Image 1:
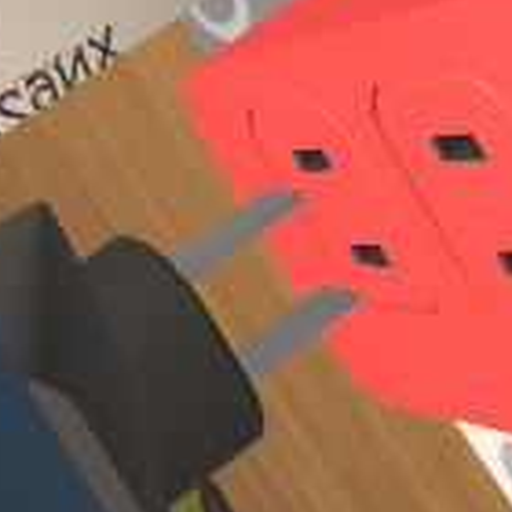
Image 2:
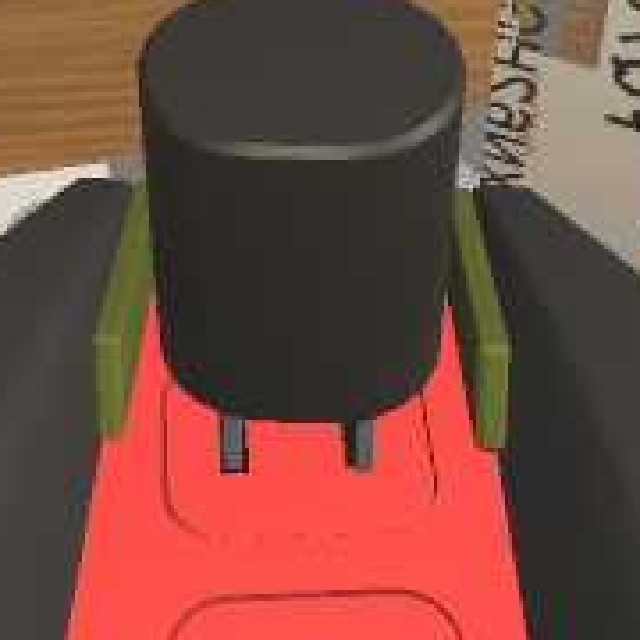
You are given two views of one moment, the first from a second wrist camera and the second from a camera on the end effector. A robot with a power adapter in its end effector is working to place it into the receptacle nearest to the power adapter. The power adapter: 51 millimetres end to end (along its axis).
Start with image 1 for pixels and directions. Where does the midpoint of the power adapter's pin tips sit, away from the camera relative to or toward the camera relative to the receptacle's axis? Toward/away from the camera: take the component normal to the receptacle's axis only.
toward
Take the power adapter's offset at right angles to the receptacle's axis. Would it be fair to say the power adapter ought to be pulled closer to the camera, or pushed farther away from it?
pushed
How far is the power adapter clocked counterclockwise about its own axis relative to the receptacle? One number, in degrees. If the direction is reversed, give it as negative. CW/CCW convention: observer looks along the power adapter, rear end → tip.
-5.0
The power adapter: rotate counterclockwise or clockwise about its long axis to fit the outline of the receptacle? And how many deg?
counterclockwise, 5.0°
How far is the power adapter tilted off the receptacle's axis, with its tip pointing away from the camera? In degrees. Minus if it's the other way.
-0.3
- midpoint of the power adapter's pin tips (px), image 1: (317, 242)
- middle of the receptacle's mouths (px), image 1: (340, 208)
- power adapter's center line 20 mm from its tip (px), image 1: (170, 349)
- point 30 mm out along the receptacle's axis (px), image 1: (128, 361)
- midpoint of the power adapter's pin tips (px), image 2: (298, 445)
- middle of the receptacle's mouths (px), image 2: (294, 438)
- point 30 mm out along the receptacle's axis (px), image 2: (295, 248)
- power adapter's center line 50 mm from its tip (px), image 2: (300, 74)
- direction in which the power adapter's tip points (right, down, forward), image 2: [0.05, 0.76, 0.64]
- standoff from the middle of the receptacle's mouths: 7 mm
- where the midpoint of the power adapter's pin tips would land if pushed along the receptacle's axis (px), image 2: (298, 483)
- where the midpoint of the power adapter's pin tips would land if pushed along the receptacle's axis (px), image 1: (364, 208)
